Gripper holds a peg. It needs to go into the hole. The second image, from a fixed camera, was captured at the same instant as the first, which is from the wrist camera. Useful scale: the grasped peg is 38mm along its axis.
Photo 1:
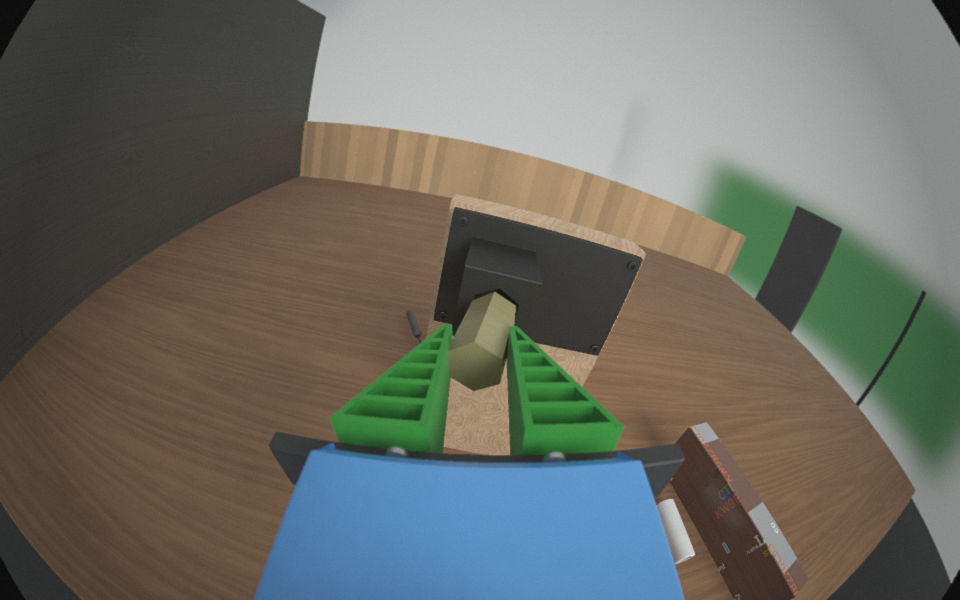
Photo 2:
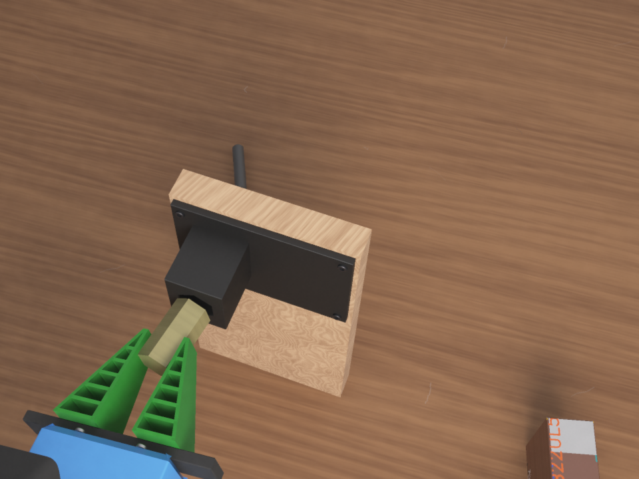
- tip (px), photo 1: [493, 314]
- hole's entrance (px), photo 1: [493, 311]
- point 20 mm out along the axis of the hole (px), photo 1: [491, 337]
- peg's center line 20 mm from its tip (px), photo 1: [484, 339]
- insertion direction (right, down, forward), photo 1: [0.06, -0.50, 0.86]
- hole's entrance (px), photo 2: [195, 305]
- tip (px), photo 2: [193, 309]
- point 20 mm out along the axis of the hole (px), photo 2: [180, 336]
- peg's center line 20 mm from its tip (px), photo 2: [173, 338]
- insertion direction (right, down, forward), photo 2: [0.34, -0.79, 0.51]
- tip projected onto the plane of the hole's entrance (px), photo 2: [195, 305]
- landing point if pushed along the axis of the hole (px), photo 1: [493, 311]
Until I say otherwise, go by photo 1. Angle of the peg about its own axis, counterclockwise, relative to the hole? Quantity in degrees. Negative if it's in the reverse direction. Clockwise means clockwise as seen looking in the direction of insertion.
11
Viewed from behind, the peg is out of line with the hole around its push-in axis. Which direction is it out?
Counterclockwise
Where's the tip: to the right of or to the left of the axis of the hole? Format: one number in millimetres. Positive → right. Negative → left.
0.0
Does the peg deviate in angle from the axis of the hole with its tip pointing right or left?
right
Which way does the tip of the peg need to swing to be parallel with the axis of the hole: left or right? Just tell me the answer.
left
